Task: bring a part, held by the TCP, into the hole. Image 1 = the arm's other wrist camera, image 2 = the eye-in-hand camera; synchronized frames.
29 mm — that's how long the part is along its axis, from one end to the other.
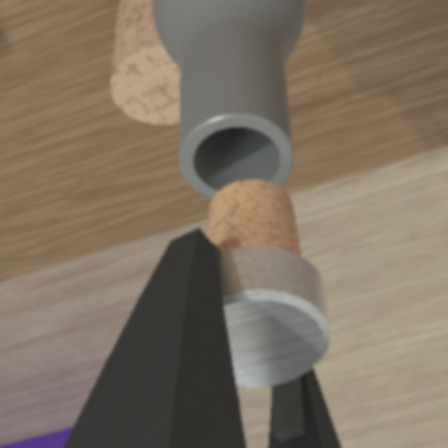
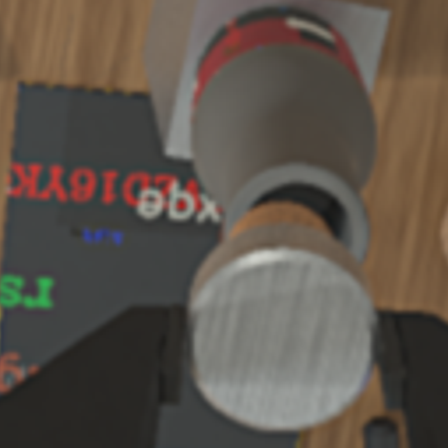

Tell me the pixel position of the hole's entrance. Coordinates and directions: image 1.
(236, 161)
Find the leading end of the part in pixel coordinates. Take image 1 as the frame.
(251, 212)
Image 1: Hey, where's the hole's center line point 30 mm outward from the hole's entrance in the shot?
(242, 283)
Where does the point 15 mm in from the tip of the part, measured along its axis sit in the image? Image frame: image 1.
(254, 277)
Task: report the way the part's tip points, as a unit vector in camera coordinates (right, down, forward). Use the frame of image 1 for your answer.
[-0.03, -0.73, 0.68]
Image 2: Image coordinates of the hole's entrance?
(297, 235)
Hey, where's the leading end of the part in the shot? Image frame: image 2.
(280, 253)
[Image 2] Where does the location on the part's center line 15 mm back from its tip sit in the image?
(281, 297)
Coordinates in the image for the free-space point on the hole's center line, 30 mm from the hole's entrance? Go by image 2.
(308, 317)
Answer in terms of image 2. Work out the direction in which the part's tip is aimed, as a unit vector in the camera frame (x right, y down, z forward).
[0.02, -0.21, 0.98]
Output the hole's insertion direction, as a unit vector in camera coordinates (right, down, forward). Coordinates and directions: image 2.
[-0.01, -0.21, 0.98]
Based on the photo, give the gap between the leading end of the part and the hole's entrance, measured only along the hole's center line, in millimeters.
18
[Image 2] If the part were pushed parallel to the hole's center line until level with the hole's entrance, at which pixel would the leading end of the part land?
(275, 208)
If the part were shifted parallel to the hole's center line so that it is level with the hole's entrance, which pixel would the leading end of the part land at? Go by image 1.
(247, 140)
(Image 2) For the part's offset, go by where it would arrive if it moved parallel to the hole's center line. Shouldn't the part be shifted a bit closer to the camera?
No
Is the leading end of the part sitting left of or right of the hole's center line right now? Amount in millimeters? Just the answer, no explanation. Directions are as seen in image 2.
3 mm left
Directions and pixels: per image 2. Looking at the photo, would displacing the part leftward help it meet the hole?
No
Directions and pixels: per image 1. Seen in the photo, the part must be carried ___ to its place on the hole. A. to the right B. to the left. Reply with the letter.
B
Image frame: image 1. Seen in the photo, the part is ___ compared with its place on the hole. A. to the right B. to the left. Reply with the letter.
A
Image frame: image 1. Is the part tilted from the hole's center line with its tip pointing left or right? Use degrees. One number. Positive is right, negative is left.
1
